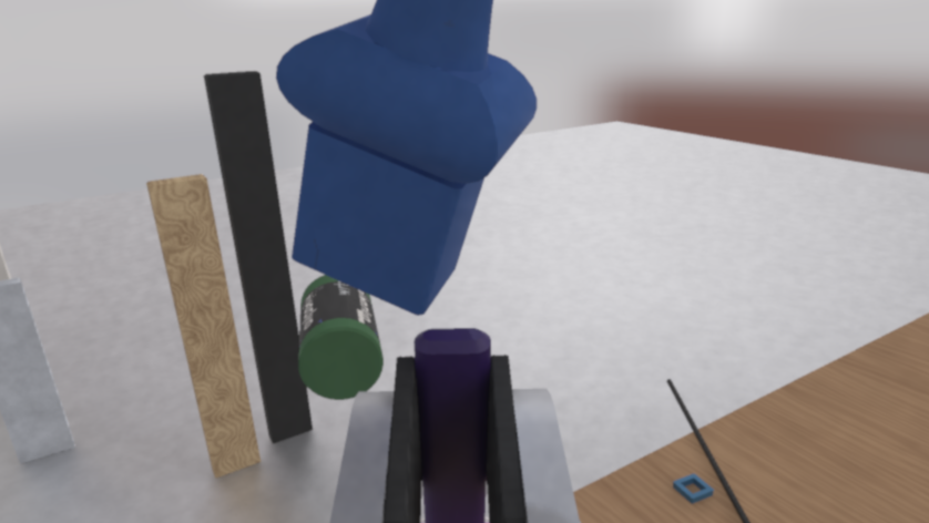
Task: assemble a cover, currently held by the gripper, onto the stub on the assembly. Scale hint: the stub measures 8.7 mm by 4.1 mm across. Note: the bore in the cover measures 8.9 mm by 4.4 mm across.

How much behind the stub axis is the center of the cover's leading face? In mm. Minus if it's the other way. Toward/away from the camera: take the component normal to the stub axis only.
7.1
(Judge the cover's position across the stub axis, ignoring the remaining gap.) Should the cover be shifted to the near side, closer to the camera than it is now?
Yes
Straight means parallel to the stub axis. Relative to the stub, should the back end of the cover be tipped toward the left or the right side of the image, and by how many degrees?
Toward the left side, 15 degrees
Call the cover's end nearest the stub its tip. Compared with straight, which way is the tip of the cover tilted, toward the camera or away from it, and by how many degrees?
Away from the camera, 2°
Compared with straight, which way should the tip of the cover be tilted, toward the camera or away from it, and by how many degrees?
Toward the camera, 2°
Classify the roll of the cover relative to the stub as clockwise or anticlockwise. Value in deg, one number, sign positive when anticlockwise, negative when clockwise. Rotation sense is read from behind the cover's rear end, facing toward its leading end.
-21
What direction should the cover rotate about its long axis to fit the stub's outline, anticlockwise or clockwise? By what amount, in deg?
21° anticlockwise
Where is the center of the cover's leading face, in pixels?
(376, 264)
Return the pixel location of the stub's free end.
(452, 334)
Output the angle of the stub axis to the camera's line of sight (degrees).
49
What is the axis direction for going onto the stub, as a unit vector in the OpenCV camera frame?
[-0.01, 0.80, 0.60]
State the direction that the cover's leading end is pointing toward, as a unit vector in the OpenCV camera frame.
[-0.27, 0.76, 0.59]
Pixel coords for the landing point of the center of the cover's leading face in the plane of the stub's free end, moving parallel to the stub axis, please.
(380, 299)
